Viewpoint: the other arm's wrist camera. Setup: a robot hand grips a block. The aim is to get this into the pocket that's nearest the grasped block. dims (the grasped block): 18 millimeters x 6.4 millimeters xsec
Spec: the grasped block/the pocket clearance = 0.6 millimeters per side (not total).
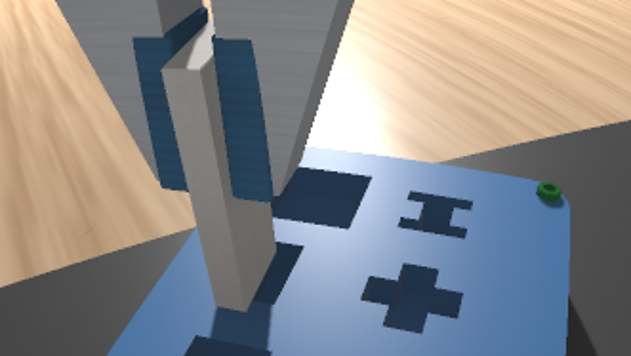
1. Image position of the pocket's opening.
(272, 270)
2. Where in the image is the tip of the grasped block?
(247, 277)
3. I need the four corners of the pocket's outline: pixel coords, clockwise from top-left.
(271, 240), (304, 246), (274, 304), (238, 297)
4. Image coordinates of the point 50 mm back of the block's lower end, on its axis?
(207, 55)
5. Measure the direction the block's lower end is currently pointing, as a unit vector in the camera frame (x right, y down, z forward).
[0.10, 0.64, 0.76]
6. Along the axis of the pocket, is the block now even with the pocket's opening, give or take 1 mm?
Yes
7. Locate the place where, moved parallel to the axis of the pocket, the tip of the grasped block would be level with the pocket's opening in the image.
(247, 281)
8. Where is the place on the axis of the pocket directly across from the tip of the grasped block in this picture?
(272, 267)
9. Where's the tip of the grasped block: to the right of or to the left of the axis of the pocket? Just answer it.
Left
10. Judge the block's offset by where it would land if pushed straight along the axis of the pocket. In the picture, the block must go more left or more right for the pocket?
More right
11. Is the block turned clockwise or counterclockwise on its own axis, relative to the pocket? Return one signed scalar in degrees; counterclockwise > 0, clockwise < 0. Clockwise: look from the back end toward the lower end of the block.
0.0
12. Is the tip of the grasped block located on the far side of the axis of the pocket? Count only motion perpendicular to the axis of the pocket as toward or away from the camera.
No
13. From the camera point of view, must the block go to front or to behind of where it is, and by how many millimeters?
To behind, 2.3 mm
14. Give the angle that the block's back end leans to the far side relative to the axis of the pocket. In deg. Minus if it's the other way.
-4.3
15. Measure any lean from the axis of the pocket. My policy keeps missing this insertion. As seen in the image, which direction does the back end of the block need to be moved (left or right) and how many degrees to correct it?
Right, 1.8 degrees
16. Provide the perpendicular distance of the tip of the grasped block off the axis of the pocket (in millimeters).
5.8 mm
